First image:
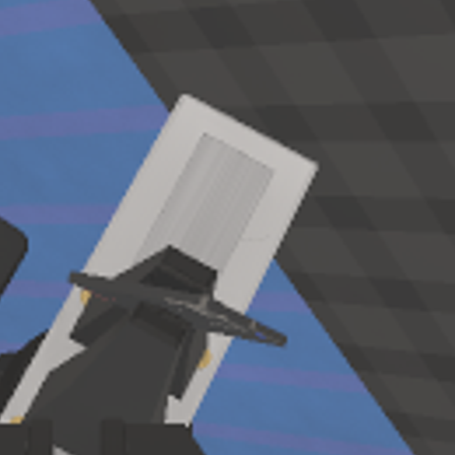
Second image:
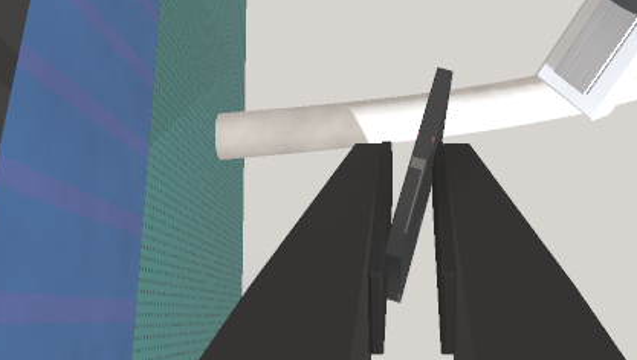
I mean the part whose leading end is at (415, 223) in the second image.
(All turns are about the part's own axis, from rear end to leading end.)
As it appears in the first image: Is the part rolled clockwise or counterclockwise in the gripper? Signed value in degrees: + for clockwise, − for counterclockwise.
-16
